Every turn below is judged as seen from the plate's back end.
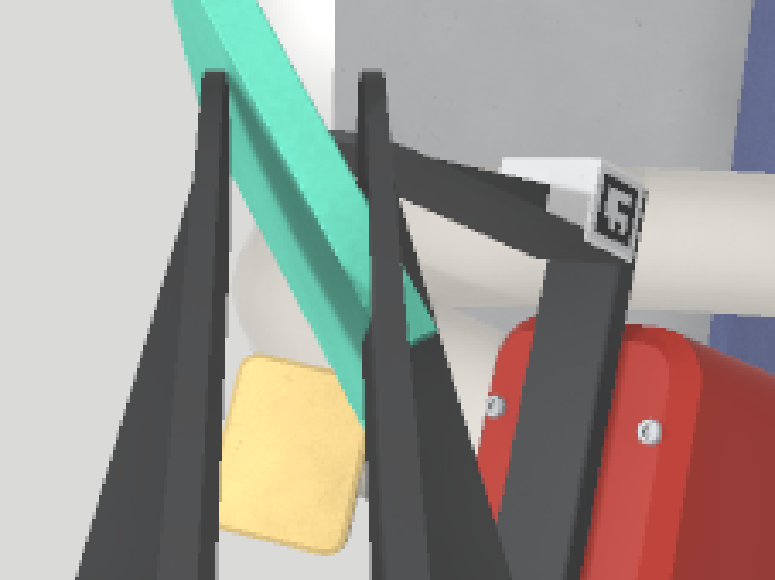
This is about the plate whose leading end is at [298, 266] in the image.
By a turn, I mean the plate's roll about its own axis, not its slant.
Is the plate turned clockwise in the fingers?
No
